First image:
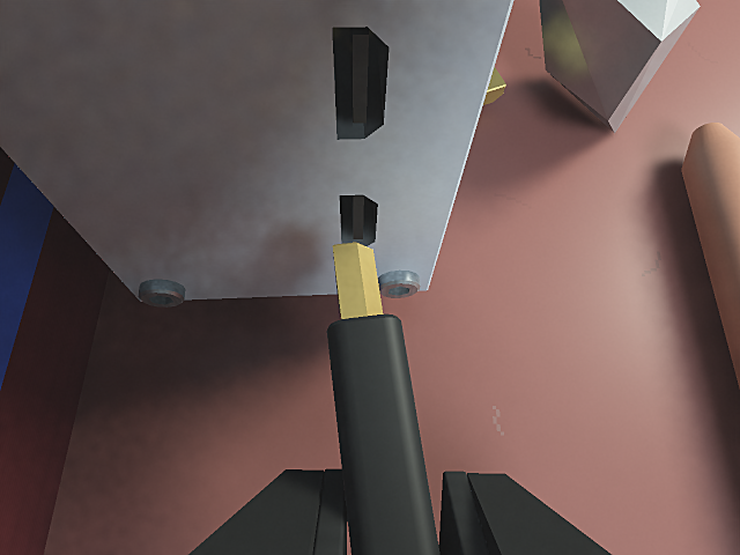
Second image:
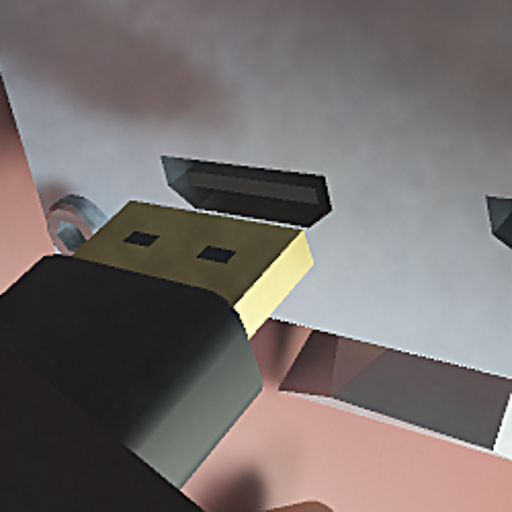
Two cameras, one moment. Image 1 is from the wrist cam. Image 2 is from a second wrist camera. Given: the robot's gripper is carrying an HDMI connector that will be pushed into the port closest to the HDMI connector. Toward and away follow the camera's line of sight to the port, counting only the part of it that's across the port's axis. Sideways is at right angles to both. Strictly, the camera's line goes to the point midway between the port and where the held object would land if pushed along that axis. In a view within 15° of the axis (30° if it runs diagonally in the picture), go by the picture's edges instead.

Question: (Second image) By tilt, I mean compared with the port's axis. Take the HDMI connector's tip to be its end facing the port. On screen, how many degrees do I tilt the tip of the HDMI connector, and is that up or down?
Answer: 3°, down

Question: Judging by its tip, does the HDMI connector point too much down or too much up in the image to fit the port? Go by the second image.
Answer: up

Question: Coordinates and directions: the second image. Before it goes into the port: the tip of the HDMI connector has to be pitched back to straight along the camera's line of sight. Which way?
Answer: Away from the lens

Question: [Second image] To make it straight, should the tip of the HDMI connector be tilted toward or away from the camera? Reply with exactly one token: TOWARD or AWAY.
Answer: AWAY

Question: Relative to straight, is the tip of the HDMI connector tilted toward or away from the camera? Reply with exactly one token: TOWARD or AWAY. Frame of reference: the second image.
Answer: TOWARD

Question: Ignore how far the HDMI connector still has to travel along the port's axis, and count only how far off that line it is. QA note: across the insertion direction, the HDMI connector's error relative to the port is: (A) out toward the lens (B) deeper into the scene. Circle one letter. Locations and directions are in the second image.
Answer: A
